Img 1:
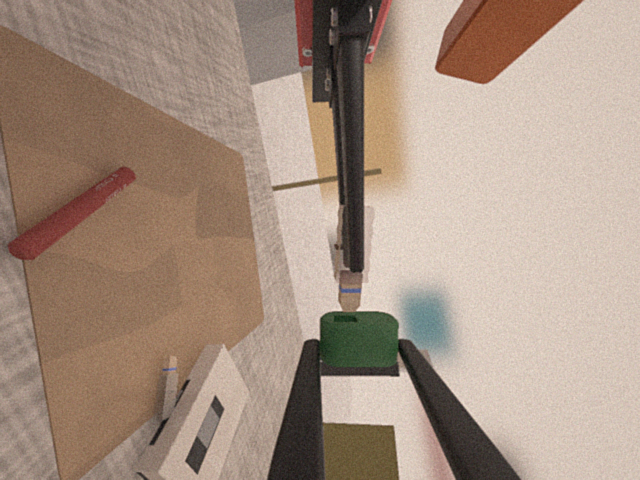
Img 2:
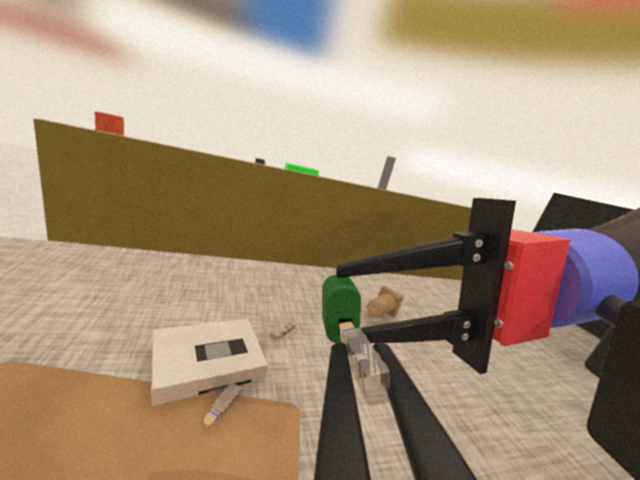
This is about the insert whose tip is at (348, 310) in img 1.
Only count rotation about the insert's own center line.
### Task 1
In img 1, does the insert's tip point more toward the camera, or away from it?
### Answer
Away
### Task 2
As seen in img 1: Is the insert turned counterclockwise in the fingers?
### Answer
Yes
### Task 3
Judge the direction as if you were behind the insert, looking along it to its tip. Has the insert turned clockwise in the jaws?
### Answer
No
